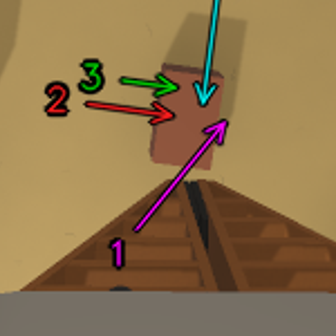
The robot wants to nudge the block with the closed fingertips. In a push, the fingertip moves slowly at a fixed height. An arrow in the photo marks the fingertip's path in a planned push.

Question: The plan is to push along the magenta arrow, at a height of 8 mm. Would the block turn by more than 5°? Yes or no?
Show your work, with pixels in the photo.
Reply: The push goes from (136, 229) to (224, 123).
In the photo, it goes mostly up.
The center of mass is at (185, 115).
The push's line passes right of the center of mass.
Pushing up, right of the center of mass, turns it counterclockwise.
Answer: Yes
